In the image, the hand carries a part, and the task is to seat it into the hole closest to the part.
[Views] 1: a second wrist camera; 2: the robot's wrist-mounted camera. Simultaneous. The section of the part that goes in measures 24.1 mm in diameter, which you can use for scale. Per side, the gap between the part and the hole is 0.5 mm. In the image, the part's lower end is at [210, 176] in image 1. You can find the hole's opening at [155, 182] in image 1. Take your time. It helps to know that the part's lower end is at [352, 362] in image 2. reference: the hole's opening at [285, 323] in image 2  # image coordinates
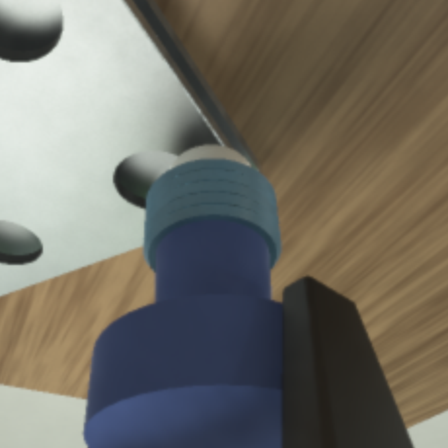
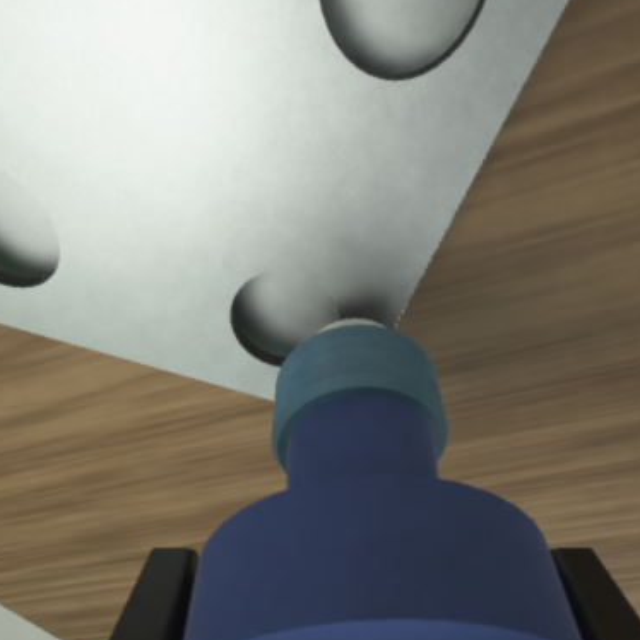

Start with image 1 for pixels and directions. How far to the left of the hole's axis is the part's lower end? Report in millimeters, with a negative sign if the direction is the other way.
-15.5
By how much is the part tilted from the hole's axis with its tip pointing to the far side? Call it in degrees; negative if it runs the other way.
1
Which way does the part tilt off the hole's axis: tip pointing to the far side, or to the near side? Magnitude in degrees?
far side, 1°
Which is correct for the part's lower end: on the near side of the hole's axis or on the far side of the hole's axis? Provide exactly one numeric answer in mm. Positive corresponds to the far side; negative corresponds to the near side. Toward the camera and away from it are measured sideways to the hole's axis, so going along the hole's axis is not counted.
-7.9
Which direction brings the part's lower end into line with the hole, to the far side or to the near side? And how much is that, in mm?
far side, 7.9 mm
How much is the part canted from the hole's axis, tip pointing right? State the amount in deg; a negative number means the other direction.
-1
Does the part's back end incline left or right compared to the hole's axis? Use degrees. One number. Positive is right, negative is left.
1
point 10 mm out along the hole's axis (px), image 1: [153, 208]
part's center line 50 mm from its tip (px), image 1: [214, 331]
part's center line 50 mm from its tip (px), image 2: [366, 543]
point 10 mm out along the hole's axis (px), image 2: [281, 348]
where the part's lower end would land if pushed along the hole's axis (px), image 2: [352, 351]
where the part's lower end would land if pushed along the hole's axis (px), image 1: [210, 165]
